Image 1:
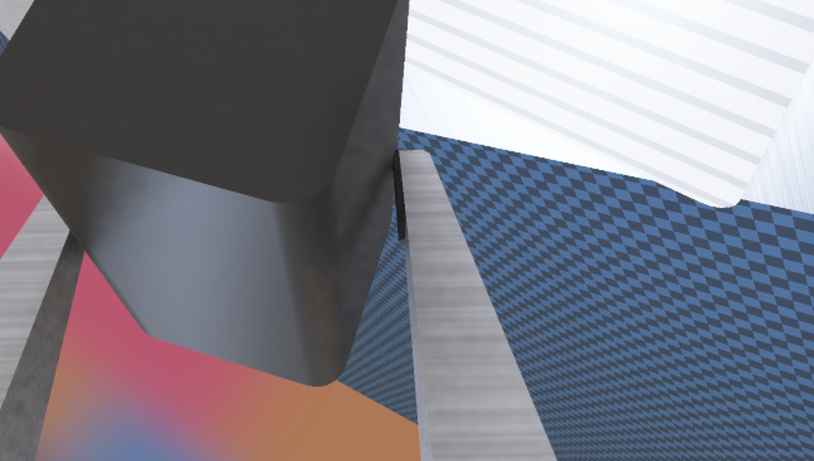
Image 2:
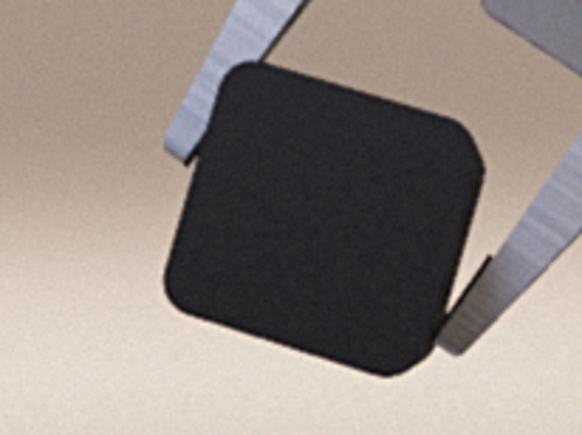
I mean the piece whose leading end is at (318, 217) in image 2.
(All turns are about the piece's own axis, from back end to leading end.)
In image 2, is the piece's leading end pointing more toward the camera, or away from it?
toward

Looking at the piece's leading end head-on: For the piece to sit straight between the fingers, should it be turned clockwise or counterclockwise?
clockwise
